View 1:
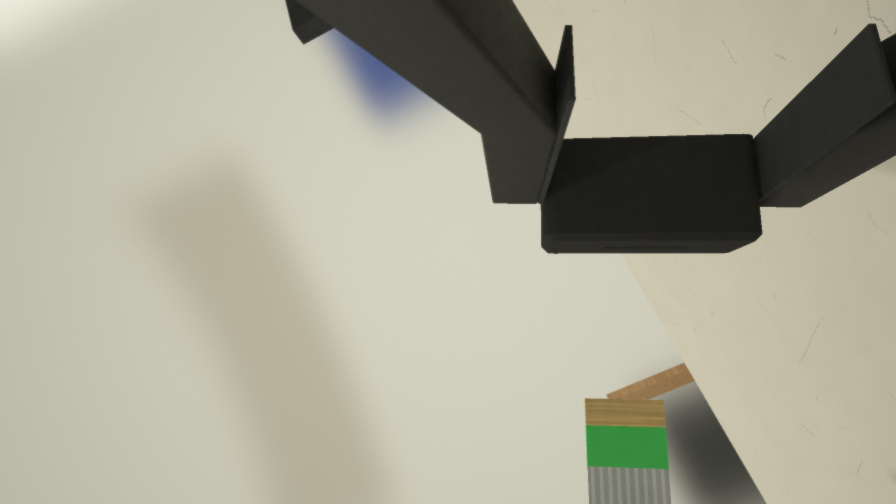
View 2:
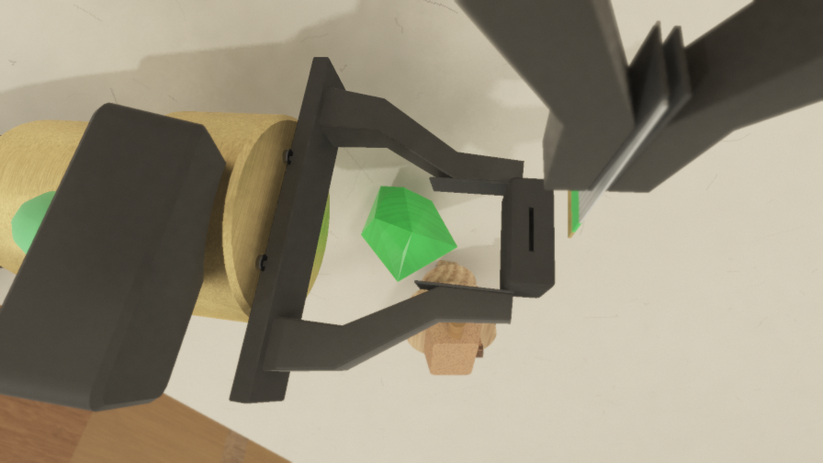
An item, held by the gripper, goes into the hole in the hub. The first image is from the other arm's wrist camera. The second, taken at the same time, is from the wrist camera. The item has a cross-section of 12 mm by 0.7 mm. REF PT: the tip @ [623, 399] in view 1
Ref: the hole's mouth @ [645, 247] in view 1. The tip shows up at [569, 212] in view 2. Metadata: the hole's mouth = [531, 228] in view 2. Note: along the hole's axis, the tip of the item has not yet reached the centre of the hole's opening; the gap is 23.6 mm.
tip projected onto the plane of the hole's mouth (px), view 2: [545, 242]
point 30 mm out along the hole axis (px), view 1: [656, 447]
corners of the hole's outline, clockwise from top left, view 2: [529, 206], [533, 207], [533, 250], [529, 250]

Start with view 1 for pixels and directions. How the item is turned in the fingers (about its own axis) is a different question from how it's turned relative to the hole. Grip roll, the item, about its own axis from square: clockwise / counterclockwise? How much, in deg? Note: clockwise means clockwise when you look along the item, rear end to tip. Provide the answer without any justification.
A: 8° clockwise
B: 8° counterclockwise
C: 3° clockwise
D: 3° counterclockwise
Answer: C

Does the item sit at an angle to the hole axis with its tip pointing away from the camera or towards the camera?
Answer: away

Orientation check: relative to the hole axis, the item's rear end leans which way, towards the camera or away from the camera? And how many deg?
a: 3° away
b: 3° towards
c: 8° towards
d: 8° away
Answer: b
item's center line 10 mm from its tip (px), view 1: [627, 467]
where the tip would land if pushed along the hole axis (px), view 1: [617, 251]
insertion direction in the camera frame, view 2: [0.04, 0.31, 0.95]

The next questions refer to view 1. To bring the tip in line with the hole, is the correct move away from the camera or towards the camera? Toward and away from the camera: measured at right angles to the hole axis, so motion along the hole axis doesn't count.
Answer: towards
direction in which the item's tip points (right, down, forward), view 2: [0.09, 0.32, 0.94]

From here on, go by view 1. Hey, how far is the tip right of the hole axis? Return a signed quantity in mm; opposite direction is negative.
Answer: -4

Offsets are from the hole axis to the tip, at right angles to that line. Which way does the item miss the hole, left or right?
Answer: left

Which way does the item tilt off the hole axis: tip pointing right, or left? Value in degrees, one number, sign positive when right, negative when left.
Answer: -1
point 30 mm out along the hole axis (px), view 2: [558, 184]
